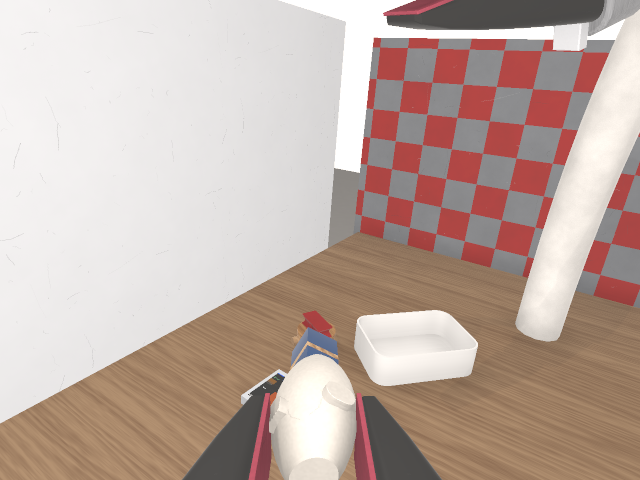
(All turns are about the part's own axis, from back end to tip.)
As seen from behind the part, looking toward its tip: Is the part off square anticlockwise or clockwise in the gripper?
clockwise
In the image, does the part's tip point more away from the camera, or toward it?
away
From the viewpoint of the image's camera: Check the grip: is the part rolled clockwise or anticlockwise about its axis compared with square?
clockwise
